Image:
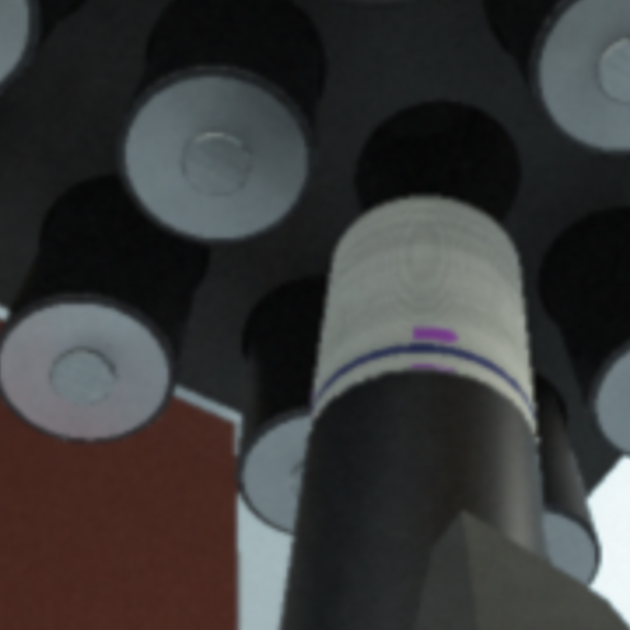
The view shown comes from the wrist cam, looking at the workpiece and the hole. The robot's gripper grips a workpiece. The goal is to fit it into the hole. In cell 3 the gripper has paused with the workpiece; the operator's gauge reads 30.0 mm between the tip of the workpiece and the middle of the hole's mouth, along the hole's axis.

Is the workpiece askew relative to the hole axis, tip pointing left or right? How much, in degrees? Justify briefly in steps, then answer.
Tip at (425, 274)
30 mm back along its center line: (421, 477)
If it were straight, that would be at (455, 452)
The difference has a component of 38.8 px left
At about 11.37 px/mm, that's 38.8 / 11.37 = 3.4 mm
Its rear end leans asin(3.4 / 30) = 7° that way, so its tip points right
Final answer: Right, 7°
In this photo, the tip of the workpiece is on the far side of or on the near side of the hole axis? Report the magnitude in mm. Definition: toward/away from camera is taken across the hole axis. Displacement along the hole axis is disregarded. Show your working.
Tip at (425, 274), hole at (438, 178)
Gap along the axis ≈ 30.0 mm
Pushed straight in, it lands at (407, 160)
Its miss has a component of 23.1 px to the near side
Scale that way ≈ 6.5 px/mm
Offset = 23.1 / 6.5 = 3.6 mm
Final answer: Near side, 3.6 mm
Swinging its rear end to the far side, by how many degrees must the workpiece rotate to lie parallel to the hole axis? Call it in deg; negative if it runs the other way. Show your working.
Tip at (425, 274)
30 mm back along its center line: (421, 477)
If it were straight, that would be at (455, 452)
The difference has a component of 20.6 px to the far side
At about 8.87 px/mm, that's 20.6 / 8.87 = 2.3 mm
Its rear end leans asin(2.3 / 30) = 4° that way, so its tip points to the near side
Final answer: -4
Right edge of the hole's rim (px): (520, 162)
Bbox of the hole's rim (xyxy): [354, 100, 521, 250]
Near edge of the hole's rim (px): (424, 101)
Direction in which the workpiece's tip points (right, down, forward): [0.01, -0.51, 0.86]
